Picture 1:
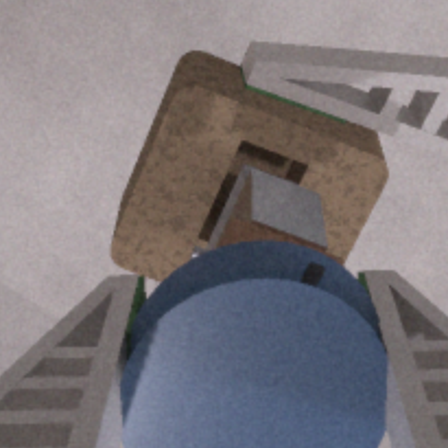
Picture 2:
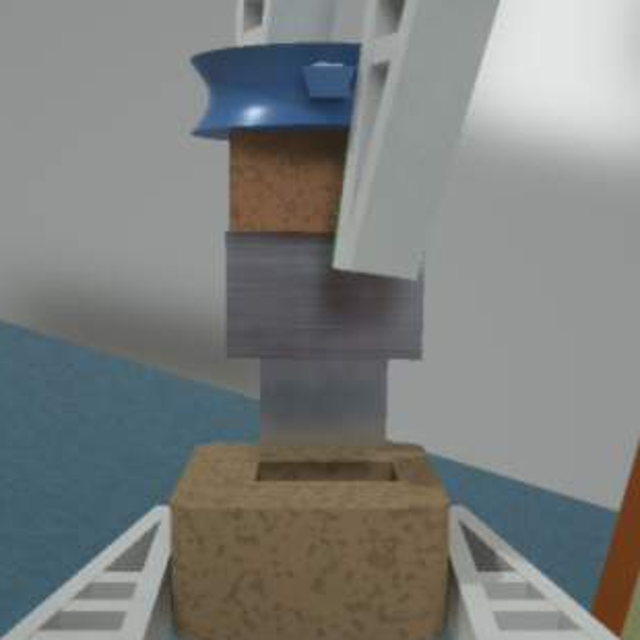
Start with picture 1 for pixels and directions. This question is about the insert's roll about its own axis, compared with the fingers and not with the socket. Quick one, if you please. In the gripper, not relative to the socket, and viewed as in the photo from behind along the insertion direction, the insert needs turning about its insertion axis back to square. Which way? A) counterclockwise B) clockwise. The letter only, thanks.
A
